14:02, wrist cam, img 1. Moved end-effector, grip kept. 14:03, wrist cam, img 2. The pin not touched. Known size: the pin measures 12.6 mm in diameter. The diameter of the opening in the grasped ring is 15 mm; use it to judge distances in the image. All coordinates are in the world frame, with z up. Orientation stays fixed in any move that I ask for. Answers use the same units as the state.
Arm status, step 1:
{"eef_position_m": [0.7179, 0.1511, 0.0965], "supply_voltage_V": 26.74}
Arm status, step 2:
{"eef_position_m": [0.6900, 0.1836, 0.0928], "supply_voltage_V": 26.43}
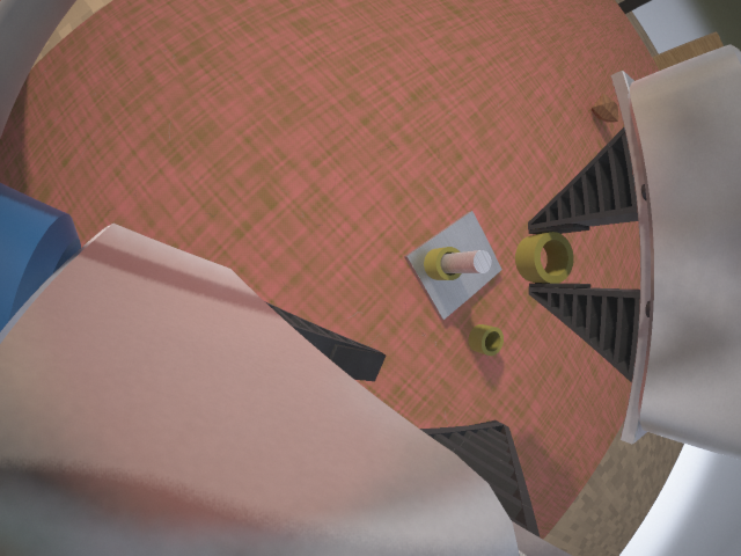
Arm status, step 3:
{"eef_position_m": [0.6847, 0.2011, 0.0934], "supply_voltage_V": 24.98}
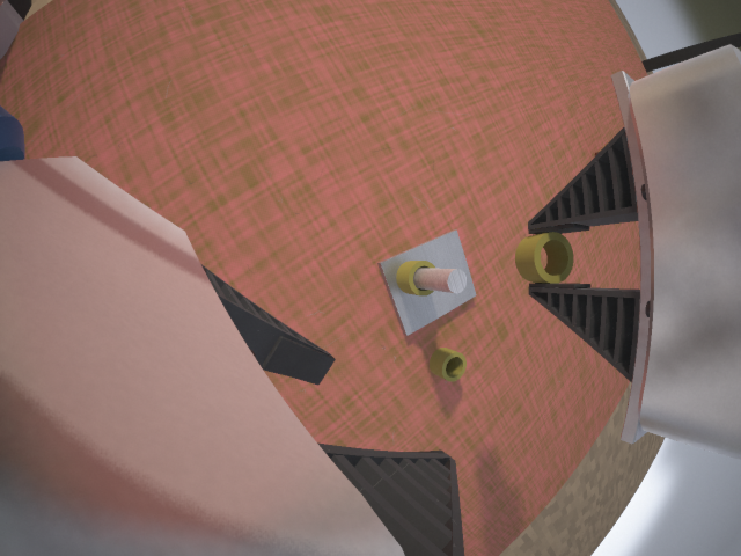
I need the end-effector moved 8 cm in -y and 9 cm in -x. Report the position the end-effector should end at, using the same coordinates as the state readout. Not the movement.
[0.5947, 0.1211, 0.0934]
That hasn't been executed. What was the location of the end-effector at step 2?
[0.6900, 0.1836, 0.0928]
